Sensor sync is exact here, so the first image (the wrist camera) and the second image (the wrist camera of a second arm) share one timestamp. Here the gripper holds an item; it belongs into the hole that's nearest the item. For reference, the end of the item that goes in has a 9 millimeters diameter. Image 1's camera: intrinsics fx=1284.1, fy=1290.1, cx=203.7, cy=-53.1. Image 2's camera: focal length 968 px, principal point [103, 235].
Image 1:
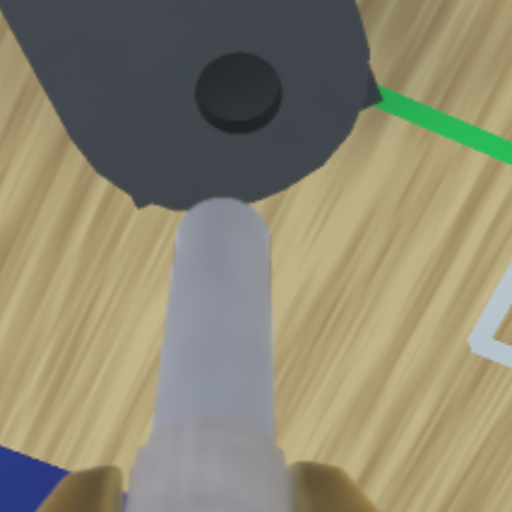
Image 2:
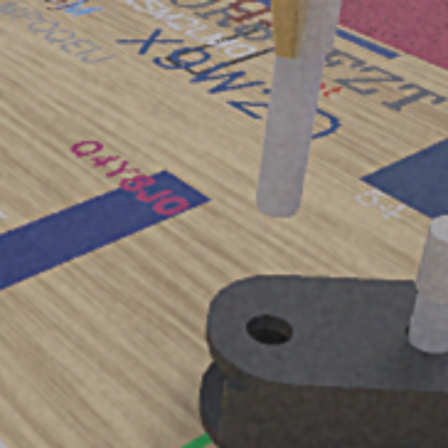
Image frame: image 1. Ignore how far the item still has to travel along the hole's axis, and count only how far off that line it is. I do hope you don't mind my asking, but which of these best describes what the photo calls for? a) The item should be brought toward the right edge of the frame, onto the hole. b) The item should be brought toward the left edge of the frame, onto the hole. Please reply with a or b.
a
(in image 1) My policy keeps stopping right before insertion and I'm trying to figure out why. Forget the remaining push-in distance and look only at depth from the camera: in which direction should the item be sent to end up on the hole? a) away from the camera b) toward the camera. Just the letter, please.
b
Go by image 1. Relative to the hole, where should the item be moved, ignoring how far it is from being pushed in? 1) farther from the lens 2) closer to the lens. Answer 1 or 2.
2
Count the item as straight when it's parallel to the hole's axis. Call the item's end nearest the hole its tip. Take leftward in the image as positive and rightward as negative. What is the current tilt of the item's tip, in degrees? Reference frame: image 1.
-3°
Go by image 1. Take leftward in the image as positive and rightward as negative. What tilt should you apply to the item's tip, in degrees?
3°
